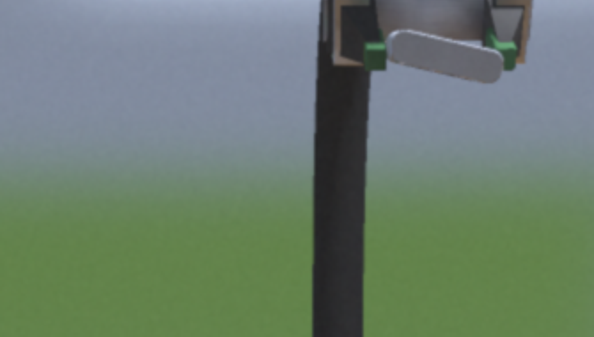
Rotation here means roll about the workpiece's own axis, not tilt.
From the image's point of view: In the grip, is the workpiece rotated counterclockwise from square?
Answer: no
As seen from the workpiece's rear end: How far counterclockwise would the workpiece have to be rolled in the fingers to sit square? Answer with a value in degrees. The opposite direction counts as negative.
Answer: -13
